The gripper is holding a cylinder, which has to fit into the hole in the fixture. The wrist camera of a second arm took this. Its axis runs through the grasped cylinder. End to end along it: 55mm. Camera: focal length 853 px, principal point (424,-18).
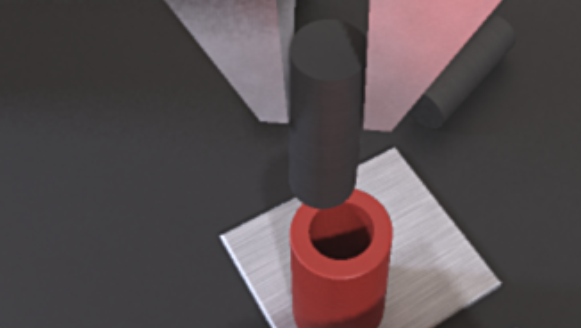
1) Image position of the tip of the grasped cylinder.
(323,179)
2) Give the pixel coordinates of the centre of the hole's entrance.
(341,230)
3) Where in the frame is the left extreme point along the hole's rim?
(308,230)
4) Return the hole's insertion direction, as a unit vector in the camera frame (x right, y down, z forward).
[-0.09, 0.74, 0.67]
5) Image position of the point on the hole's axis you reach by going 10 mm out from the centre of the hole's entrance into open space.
(342,211)
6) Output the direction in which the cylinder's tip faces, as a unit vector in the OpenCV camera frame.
[-0.11, 0.70, 0.71]
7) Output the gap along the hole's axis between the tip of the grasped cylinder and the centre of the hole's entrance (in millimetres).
23.7 mm
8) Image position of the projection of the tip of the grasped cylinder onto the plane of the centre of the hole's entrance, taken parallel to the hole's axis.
(322,226)
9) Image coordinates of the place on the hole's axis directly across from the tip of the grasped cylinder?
(343,183)
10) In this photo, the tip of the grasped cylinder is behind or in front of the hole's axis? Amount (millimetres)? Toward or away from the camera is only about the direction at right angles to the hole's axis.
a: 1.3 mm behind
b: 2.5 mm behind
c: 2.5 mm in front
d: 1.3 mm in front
a
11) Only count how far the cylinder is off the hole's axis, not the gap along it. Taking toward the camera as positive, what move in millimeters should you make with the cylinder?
1.3 mm
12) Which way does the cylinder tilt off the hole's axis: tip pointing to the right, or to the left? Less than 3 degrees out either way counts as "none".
none
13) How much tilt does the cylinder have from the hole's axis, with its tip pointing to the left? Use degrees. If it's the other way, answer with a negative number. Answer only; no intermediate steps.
+1
